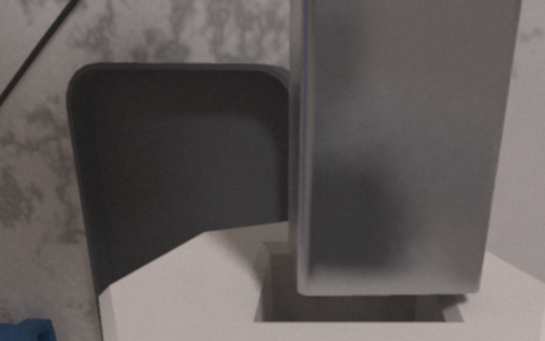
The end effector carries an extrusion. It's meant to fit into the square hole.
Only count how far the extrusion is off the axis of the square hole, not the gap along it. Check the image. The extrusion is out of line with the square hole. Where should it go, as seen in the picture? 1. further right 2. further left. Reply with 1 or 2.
2

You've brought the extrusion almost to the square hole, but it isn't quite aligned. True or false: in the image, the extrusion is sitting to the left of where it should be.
False

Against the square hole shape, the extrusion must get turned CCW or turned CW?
CW

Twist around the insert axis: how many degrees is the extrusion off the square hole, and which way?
7°, counterclockwise

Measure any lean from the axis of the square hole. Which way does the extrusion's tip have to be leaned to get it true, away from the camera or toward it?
Away

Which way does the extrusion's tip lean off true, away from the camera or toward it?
Toward

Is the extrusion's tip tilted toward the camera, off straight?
Yes.

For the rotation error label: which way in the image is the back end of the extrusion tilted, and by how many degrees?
Right, 2°
